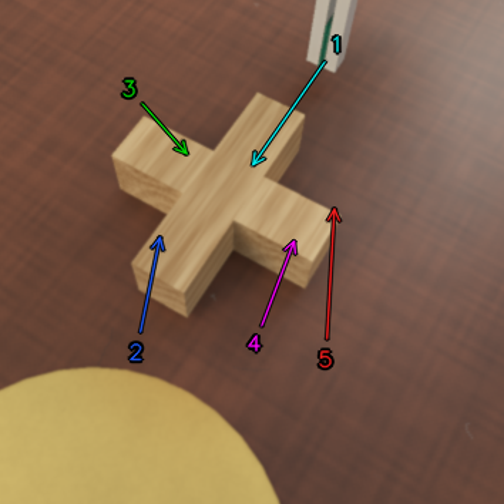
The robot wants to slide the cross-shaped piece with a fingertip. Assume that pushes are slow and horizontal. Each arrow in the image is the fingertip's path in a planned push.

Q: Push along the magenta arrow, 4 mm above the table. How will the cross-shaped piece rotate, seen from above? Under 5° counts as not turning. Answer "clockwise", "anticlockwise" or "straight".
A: anticlockwise
